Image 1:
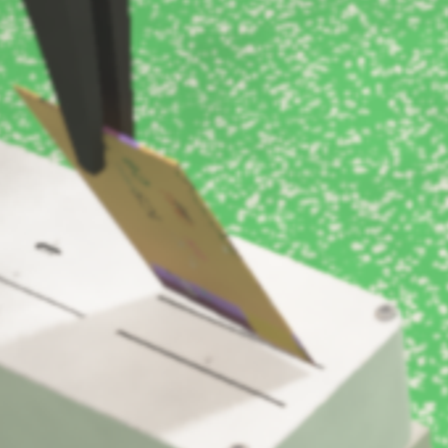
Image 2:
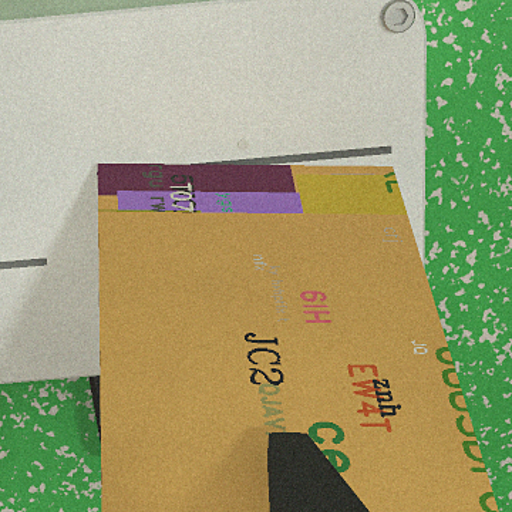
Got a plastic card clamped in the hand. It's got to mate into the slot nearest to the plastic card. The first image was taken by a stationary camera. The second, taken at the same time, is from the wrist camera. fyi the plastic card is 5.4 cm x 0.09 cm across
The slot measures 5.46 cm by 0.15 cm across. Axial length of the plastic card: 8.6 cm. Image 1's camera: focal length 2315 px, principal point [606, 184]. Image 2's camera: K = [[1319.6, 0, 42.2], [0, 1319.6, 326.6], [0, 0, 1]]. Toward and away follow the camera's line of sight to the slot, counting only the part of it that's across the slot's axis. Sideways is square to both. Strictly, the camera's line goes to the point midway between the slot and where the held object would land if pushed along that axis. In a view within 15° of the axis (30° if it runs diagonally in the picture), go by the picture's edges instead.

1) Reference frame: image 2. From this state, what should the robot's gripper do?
Tilt the plastic card's back end 12.2° to the right and 16.9° toward the viewer, pivoting on its tip. Turn it 5.3° anticlockwise, as seen from its back end. Then push it straight in.
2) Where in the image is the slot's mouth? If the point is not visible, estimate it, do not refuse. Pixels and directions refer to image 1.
[239, 332]
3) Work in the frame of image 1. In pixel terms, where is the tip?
[237, 324]
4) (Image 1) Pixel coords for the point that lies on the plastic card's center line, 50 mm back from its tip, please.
[158, 214]
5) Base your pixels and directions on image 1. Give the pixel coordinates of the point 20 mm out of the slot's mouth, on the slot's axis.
[230, 271]
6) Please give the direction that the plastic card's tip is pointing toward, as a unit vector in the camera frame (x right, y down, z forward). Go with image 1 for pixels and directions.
[0.25, 0.57, 0.78]
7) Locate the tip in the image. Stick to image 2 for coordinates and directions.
[244, 166]
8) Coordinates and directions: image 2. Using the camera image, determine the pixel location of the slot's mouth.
[243, 163]
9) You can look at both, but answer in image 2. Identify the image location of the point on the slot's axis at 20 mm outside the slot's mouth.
[260, 190]
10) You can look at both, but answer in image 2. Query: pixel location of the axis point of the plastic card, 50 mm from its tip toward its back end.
[273, 349]
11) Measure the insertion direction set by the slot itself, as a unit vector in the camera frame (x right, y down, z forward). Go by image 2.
[0.00, -0.35, 0.94]
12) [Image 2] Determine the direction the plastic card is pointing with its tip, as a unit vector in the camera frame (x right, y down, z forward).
[0.02, -0.66, 0.75]
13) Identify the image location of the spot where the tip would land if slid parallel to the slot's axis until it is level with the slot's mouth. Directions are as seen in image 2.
[242, 163]
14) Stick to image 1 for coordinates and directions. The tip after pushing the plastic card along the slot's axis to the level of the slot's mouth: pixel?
[238, 331]
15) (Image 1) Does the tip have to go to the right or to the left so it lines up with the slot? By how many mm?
Right, 0.2 mm
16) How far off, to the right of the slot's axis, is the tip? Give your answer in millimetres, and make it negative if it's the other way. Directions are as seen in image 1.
-0.2
